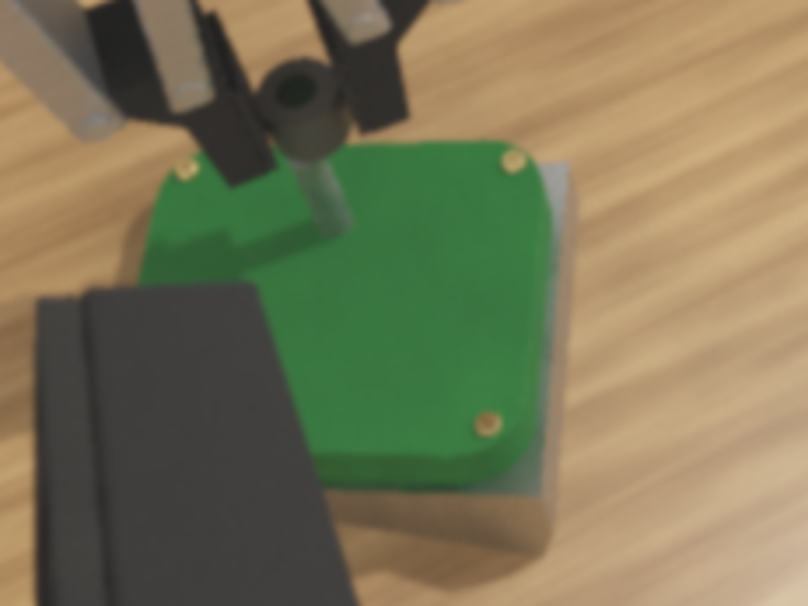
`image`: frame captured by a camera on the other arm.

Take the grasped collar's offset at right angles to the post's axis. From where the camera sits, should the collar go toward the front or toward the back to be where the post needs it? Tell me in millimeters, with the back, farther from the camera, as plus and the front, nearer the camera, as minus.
+2.7 mm

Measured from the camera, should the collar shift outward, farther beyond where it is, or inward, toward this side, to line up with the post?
Outward

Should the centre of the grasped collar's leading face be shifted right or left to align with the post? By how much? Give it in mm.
3.0 mm left

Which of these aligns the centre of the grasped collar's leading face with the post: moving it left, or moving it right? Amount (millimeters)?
3.0 mm left
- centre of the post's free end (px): (303, 152)
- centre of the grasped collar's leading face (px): (312, 128)
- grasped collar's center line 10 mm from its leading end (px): (297, 93)
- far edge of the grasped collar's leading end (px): (299, 99)
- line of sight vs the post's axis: 38°
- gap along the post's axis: 8.2 mm
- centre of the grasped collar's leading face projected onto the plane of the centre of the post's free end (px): (325, 156)
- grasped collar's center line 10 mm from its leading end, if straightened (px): (297, 93)
